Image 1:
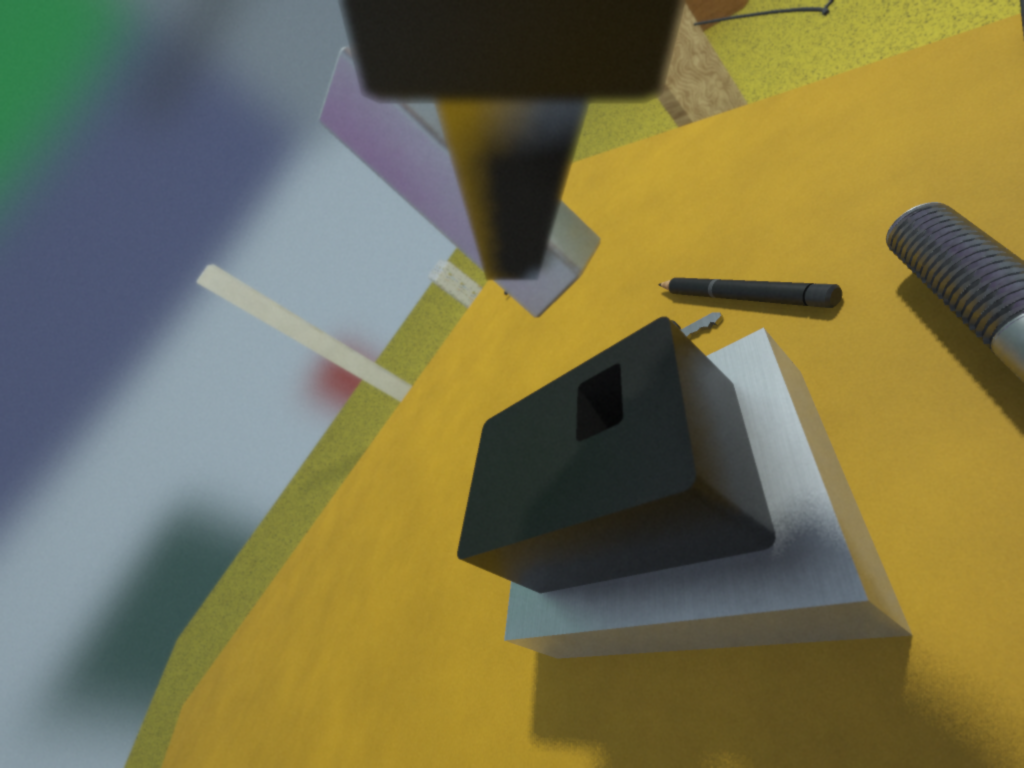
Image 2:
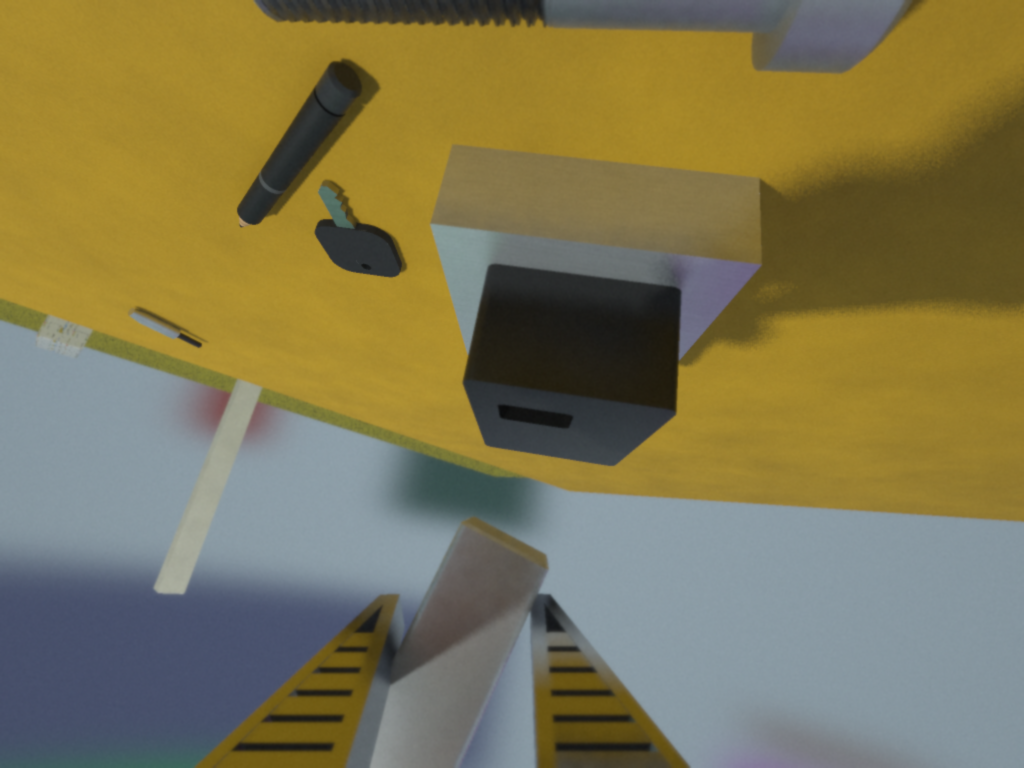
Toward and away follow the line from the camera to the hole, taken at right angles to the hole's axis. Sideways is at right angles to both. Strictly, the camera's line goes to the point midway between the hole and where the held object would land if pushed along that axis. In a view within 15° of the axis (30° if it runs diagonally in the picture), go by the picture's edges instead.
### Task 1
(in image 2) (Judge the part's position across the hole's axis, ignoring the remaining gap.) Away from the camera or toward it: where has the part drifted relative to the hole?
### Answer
Toward it
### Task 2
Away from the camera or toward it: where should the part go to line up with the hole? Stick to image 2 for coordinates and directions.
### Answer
Away from it
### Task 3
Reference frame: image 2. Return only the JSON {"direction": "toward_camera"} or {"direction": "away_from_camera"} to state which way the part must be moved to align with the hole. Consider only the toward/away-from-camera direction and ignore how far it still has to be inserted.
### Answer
{"direction": "away_from_camera"}
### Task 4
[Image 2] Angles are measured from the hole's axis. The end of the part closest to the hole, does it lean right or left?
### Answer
It leans right.
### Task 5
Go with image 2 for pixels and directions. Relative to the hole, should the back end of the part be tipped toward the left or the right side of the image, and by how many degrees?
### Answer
Toward the right side, 17 degrees
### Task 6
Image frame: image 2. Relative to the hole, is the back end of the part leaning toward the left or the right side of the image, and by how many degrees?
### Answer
Toward the left side, 17 degrees
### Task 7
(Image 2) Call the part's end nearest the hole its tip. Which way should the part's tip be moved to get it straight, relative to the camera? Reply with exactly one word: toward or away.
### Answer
away
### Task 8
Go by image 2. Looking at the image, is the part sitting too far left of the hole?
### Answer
Yes
